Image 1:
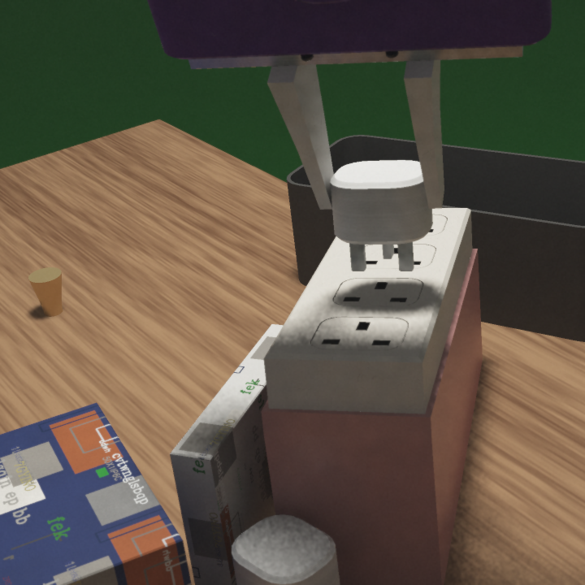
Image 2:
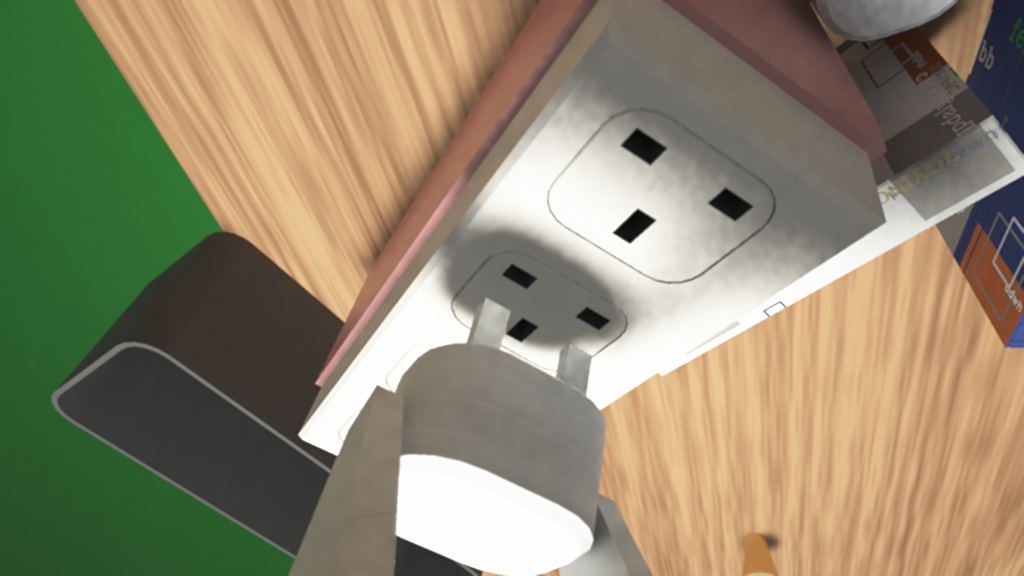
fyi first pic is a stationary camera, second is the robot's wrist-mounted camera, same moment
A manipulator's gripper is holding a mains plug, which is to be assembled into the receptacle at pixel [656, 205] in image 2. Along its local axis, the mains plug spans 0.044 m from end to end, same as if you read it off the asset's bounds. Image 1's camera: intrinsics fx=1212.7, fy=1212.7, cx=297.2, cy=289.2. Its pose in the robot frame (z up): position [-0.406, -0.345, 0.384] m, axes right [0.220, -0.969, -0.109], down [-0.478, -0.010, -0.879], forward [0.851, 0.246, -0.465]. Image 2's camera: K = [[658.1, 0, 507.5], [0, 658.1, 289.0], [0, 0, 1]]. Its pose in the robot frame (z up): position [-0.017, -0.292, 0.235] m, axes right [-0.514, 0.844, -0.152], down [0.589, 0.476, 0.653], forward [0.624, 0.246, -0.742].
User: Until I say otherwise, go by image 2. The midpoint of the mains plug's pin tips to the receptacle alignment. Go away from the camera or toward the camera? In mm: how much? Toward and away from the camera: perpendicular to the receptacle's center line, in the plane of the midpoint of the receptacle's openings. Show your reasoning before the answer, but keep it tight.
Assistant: Image 2: tip at (514, 349), receptacle at (656, 205)
Image 1: tip at (386, 262), receptacle at (360, 333)
Let g be the gap along the axis, d the offset away from image 2's camera, and s the offset to the right in image 2
s ≈ -24.7 mm
In image 2 it looks 35.1 mm out along the axis: 0.62 g + 0.77 d + 0.11 s = 35.1
In image 1 it looks 31.7 mm out along the axis: 0.91 g + 0.39 d - 0.11 s = 31.7
Solving: g = 16.5 mm, d = 35.8 mm
Answer: 35.8 mm toward
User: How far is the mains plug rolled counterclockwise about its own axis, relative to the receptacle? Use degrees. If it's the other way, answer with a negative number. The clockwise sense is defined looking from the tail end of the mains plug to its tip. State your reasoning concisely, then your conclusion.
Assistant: Across its tip, its midline runs from (462, 321) to (564, 375)
Matched to the receptacle, that would run from (462, 321) to (564, 375)
So it's rolled about 0°
Answer: 0
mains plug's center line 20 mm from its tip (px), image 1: (383, 221)
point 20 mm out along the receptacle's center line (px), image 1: (356, 290)
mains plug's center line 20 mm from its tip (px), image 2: (496, 421)
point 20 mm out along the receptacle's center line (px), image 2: (650, 272)
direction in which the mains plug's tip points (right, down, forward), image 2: [0.20, -0.72, 0.67]
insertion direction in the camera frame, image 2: [0.21, -0.71, 0.67]
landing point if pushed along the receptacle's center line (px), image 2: (528, 298)
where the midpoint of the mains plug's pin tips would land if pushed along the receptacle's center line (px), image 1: (388, 295)
